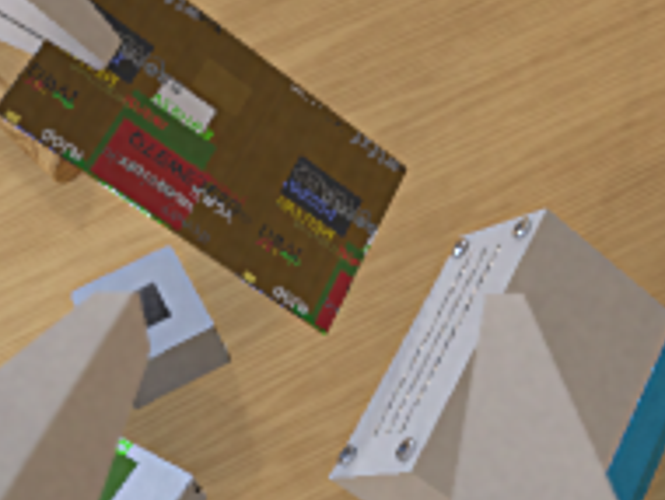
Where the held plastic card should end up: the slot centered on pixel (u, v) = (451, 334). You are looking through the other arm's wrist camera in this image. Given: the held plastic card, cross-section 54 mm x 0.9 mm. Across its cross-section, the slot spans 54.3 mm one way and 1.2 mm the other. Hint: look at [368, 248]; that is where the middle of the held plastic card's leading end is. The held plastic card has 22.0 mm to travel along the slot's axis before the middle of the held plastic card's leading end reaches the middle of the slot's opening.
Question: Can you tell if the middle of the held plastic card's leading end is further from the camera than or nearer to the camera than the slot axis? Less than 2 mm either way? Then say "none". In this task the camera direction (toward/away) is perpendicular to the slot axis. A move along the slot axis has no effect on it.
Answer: Further
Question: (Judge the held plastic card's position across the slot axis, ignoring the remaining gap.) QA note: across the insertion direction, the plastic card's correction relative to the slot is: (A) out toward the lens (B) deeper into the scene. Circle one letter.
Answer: A
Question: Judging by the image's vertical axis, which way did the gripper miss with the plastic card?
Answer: Up
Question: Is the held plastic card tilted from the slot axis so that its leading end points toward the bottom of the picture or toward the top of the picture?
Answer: Up
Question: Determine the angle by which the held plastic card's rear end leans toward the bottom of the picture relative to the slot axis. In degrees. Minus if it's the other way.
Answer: 2
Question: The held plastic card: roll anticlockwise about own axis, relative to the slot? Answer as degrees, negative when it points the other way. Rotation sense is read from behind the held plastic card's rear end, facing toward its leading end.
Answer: 10
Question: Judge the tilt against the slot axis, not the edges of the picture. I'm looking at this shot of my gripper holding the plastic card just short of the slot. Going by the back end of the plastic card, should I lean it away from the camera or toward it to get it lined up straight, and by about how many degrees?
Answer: Toward the camera, 2°
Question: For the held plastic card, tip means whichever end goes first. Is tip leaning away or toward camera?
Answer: toward
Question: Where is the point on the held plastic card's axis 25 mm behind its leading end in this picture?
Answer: [284, 188]
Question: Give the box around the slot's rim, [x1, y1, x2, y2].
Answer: [401, 246, 499, 427]
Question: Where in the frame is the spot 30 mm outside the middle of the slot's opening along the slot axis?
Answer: [353, 260]
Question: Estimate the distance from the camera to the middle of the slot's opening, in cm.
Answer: 33.3 cm
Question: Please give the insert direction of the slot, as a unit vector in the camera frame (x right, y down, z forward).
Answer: [0.70, 0.56, 0.45]
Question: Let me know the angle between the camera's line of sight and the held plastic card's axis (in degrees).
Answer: 75
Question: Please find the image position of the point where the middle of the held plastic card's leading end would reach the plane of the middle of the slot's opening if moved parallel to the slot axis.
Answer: [435, 299]
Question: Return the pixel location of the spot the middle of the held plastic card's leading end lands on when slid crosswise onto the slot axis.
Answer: [380, 280]
